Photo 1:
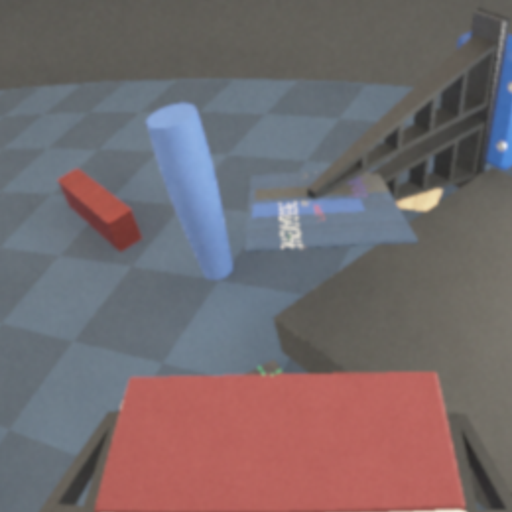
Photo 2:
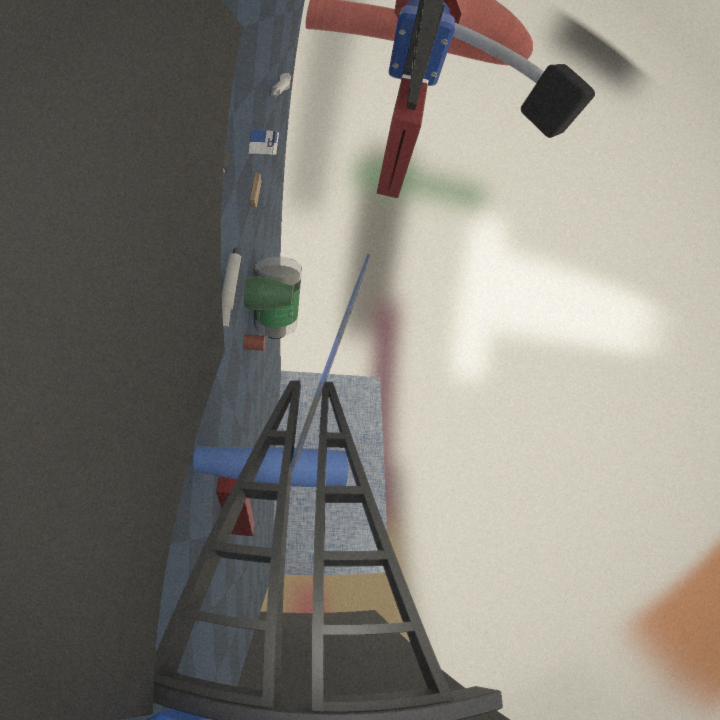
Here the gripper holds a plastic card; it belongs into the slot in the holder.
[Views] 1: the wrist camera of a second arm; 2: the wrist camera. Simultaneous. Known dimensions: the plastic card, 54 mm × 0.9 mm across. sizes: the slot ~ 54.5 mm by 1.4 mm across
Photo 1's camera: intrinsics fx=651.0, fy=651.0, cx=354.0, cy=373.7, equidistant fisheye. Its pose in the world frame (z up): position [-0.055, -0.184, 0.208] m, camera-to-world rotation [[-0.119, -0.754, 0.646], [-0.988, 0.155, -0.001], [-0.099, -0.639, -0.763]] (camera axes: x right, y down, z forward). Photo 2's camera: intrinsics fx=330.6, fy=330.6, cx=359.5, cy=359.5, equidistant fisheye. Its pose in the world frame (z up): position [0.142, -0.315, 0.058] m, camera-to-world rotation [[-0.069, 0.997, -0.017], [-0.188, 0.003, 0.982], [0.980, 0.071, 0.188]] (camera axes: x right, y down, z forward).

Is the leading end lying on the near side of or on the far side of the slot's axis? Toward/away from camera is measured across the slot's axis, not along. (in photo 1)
Far side
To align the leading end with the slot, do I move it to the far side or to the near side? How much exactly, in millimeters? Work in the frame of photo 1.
Near side, 4.3 mm
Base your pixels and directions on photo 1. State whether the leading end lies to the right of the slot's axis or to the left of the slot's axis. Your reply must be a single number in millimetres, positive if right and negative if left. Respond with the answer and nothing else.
13.1
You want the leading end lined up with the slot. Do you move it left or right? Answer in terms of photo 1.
Left
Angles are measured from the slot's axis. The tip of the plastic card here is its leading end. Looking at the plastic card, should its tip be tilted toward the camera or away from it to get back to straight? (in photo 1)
away
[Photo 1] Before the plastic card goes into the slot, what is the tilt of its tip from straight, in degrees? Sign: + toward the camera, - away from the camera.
+9°
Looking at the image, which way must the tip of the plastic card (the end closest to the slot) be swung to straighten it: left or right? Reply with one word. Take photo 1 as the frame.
left
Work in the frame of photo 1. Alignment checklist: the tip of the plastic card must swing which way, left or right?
left
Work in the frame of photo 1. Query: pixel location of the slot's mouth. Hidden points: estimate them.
(282, 398)
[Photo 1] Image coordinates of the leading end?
(332, 245)
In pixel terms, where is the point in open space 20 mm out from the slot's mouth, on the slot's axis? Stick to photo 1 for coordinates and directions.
(284, 340)
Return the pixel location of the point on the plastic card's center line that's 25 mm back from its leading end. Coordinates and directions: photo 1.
(325, 219)
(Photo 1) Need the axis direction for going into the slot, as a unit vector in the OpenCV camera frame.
[0.06, 0.67, -0.74]
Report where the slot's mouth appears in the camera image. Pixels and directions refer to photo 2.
(395, 163)
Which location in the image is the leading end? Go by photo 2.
(363, 274)
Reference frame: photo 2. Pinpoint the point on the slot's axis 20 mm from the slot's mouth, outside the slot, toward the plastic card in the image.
(389, 192)
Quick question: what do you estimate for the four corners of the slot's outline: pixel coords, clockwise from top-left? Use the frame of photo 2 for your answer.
(402, 131), (405, 131), (389, 190), (387, 189)
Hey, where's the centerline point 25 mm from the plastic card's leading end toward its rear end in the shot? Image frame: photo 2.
(342, 330)
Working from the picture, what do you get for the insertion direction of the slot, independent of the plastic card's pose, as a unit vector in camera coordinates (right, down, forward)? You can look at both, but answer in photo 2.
[0.19, -0.98, 0.09]
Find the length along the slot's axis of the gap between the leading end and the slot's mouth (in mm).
72.1 mm
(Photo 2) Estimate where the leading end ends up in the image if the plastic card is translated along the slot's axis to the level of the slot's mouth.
(390, 146)
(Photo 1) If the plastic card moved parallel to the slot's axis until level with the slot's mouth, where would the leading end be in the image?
(341, 411)
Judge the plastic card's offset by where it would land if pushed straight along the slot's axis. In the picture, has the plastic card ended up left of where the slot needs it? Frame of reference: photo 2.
Yes
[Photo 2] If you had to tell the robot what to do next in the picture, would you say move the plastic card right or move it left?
I'd say move it right.
